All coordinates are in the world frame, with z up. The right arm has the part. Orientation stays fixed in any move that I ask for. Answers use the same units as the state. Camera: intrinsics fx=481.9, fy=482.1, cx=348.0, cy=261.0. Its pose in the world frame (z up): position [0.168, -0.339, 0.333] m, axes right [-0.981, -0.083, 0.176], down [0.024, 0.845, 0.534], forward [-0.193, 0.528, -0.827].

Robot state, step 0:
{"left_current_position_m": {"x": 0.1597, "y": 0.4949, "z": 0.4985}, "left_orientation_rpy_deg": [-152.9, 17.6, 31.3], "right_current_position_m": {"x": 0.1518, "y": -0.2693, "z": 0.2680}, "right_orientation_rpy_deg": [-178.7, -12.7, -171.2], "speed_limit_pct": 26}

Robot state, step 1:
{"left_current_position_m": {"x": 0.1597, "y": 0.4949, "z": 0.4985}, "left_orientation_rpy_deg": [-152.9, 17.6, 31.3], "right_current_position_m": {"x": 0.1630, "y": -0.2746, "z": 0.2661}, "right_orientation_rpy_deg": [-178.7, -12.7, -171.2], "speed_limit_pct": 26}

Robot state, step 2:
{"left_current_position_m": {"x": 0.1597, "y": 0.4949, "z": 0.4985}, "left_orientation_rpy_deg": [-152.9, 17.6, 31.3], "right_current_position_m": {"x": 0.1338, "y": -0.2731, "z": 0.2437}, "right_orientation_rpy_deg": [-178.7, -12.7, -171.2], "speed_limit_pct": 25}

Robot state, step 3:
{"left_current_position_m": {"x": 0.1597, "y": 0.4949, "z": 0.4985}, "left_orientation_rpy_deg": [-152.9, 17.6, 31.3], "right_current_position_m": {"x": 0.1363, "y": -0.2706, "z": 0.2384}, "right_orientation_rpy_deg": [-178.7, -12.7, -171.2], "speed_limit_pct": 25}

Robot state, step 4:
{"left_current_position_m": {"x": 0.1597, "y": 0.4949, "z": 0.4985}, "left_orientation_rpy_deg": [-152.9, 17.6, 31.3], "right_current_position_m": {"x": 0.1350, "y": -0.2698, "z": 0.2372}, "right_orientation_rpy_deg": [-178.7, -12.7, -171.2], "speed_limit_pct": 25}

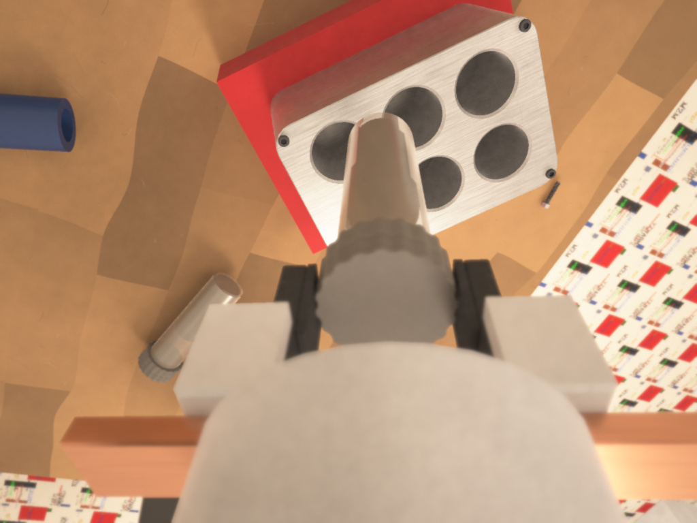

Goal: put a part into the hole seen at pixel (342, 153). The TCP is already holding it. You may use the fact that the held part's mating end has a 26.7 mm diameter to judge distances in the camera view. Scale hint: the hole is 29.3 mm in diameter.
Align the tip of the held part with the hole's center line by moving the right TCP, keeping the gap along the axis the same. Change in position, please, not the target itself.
{"x": 0.0091, "y": 0.0162, "z": 0.0000}
